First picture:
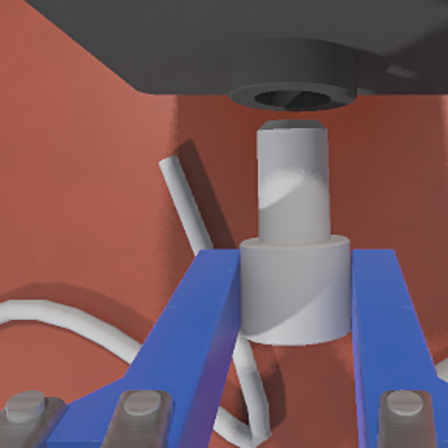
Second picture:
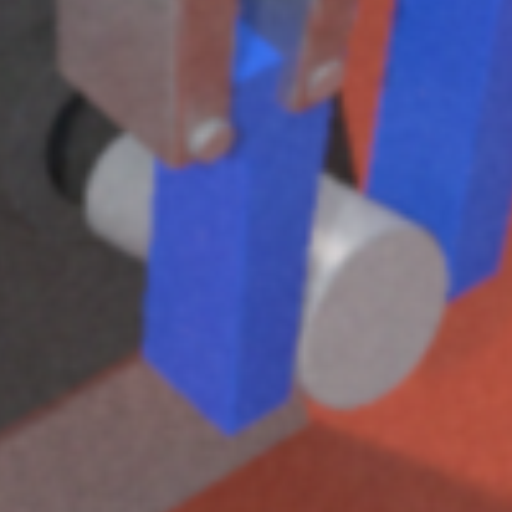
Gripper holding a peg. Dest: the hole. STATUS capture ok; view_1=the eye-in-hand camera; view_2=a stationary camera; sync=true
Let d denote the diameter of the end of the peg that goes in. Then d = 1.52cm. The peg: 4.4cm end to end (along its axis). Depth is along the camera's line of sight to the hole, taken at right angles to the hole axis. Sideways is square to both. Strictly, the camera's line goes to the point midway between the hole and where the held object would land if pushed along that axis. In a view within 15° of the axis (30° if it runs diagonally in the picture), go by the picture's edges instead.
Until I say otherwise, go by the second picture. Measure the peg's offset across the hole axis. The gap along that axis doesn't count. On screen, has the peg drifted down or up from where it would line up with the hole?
Down
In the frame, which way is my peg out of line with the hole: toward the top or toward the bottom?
bottom
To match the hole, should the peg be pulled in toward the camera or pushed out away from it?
Pulled in
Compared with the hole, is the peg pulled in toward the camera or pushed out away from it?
Pushed out
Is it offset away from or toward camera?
Away
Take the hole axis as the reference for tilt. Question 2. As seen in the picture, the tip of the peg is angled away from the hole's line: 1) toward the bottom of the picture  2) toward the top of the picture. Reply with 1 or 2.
2
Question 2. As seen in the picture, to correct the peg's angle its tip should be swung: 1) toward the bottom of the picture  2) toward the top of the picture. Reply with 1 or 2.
1
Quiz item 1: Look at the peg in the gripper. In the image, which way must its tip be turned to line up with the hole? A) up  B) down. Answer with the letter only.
B
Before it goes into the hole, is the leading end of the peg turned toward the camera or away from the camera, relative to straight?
toward
